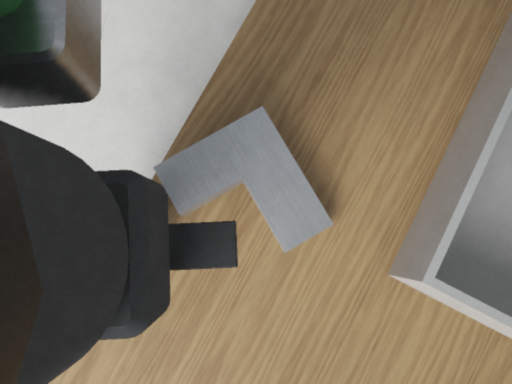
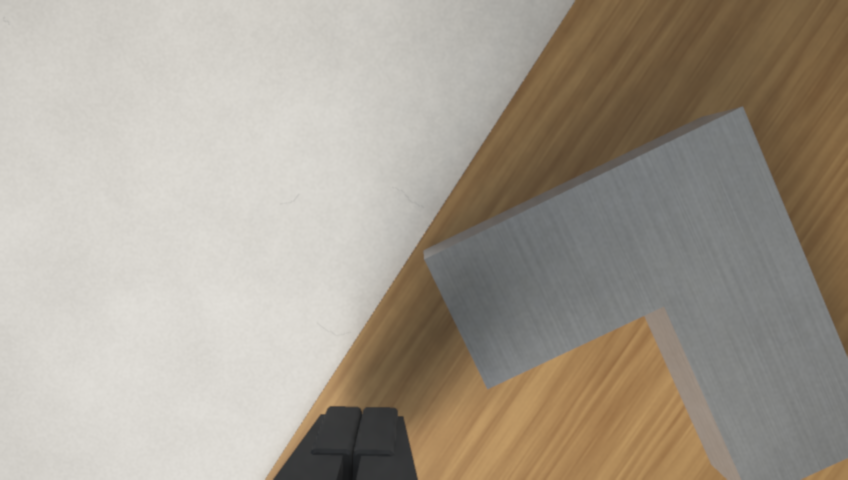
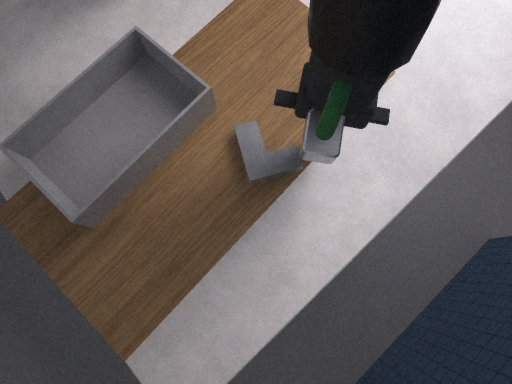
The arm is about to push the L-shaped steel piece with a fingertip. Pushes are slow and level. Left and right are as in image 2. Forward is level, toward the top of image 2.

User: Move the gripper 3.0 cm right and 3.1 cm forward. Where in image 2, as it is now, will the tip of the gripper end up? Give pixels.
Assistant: (507, 290)

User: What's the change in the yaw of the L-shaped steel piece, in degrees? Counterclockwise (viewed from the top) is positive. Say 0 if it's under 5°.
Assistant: -16
